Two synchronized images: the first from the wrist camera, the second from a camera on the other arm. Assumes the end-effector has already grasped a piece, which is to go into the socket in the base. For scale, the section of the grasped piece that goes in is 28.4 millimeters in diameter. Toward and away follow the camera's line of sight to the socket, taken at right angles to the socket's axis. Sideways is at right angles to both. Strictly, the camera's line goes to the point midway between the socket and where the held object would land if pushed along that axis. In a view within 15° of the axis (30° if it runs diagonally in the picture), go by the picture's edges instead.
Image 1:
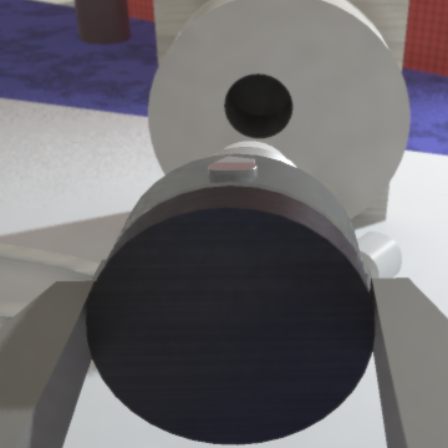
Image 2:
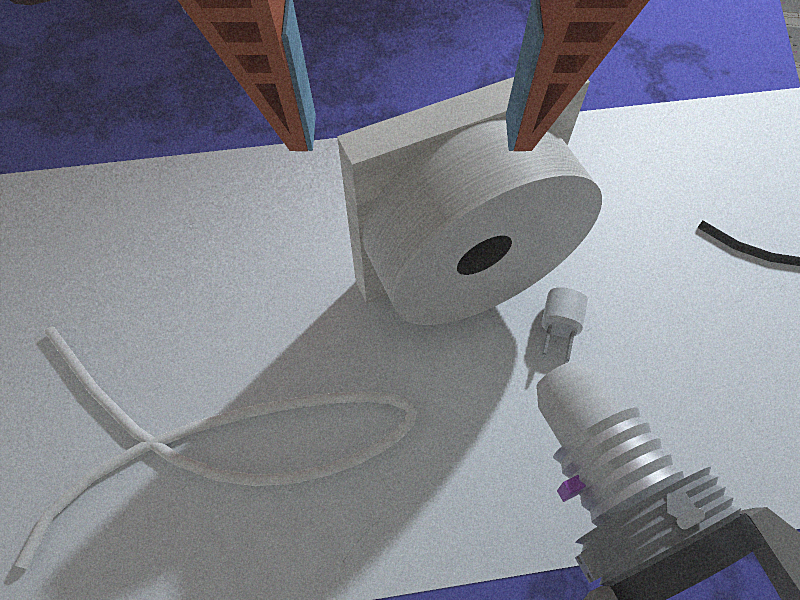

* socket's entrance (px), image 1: (258, 107)
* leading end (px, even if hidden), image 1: (251, 173)
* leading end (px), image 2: (557, 374)
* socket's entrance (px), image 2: (484, 255)
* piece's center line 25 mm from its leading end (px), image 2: (590, 426)
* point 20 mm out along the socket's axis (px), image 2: (505, 289)
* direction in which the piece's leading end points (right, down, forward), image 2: [-0.42, -0.77, 0.48]
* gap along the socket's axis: 65.3 mm
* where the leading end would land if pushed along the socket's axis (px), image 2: (484, 255)
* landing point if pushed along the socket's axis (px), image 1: (258, 106)
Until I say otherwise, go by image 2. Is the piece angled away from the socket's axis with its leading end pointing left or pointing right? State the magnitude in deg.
2° left
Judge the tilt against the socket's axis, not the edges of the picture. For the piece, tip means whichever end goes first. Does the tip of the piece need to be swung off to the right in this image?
Yes.
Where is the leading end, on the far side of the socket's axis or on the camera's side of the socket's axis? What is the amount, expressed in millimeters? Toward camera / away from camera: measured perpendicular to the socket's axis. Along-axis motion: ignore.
0.2 mm to the camera's side
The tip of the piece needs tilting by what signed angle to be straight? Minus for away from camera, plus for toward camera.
+3°
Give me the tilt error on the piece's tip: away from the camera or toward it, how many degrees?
Away from the camera, 3°
